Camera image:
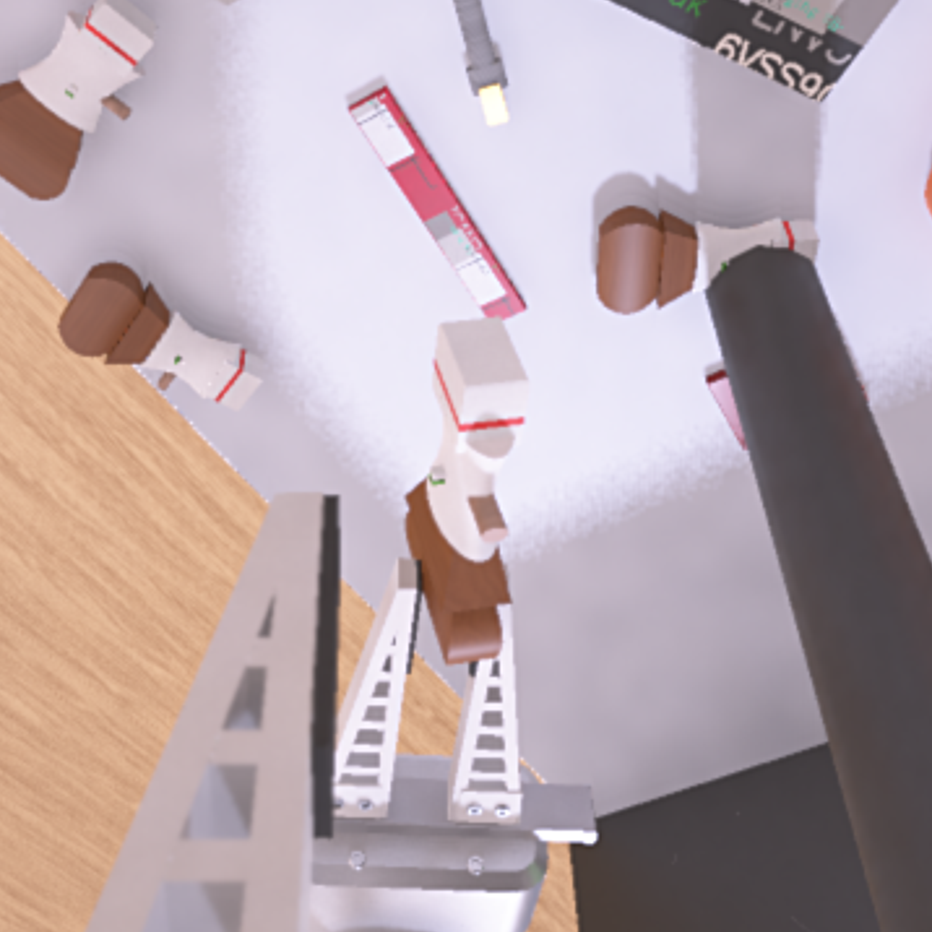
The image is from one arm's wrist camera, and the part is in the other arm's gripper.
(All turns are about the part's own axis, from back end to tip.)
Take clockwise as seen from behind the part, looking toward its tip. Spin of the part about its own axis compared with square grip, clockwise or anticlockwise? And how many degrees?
13.0° clockwise
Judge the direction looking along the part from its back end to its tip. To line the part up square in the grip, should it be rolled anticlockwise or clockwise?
Anticlockwise
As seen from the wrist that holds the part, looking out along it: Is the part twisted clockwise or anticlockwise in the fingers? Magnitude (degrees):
13.0° clockwise
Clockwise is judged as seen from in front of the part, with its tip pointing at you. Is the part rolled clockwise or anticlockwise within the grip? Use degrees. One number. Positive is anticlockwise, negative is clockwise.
13.0
